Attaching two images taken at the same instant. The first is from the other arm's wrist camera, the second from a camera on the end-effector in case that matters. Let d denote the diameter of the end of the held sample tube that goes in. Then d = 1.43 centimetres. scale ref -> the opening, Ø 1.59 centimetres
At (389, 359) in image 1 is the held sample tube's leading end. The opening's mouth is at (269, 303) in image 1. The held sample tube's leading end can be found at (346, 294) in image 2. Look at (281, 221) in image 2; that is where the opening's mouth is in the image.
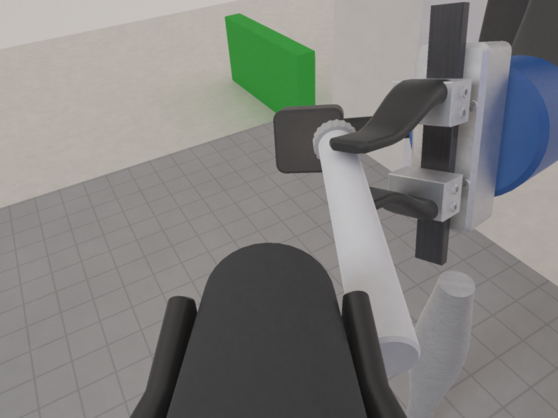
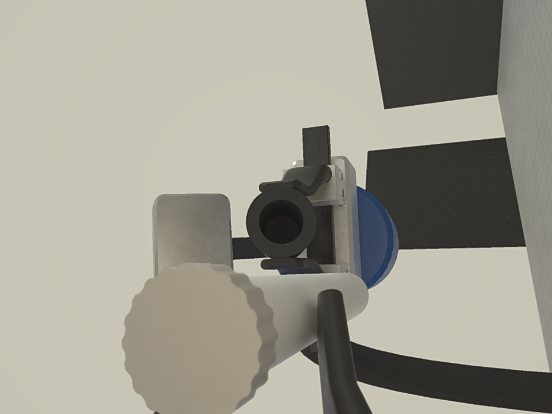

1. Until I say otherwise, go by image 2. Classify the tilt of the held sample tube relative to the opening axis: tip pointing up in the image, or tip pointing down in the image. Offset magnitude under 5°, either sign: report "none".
none

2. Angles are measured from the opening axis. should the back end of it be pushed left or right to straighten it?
right

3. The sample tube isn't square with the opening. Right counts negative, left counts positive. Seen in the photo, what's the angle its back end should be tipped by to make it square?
-18°

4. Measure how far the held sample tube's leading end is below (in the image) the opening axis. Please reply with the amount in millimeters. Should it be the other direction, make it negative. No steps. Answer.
+25.0

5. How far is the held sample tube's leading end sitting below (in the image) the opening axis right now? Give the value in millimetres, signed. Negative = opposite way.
+25.0

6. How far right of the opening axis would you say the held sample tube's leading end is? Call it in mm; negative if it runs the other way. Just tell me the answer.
+21.2

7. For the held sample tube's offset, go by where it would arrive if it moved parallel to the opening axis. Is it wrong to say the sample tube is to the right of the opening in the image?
No
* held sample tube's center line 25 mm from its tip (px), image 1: (368, 277)
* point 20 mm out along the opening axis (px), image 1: (270, 257)
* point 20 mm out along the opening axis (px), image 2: (280, 213)
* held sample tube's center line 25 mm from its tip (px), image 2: (330, 299)
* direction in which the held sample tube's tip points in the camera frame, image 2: [0.34, 0.14, 0.93]
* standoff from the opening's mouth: 8.7 mm
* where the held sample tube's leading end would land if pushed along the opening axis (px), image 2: (343, 293)
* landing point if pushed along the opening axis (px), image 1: (399, 387)
